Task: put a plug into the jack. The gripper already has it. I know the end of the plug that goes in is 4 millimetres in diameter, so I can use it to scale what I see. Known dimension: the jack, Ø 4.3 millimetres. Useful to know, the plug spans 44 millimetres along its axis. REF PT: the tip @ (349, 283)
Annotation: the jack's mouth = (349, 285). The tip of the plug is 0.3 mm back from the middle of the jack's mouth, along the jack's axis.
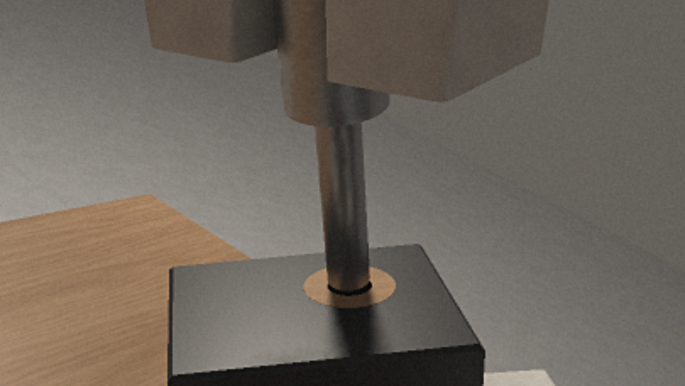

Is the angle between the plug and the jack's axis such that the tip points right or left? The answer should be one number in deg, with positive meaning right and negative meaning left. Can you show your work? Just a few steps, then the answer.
Tip at (349, 283)
10 mm back along its center line: (342, 189)
If it were straight, that would be at (347, 183)
The difference has a component of 4.8 px left
At about 11.32 px/mm, that's 4.8 / 11.32 = 0.4 mm
Its back end leans asin(0.4 / 10) = 2° that way, so its tip points right
Answer: 2
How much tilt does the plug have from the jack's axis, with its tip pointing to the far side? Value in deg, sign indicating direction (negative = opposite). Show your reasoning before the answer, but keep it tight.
If it were straight, the plug would be seen about 63° from end-on
It's seen about 56° from end-on
Its back end leans 63 - 56 = 7° to the near side, so its tip points to the far side
Answer: 7
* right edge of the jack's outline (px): (372, 285)
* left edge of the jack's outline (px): (327, 286)
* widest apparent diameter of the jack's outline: 45 px
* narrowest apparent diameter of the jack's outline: 21 px
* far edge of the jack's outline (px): (349, 275)
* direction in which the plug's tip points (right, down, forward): [0.10, 0.83, 0.55]
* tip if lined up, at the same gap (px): (349, 283)
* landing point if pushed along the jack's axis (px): (349, 286)
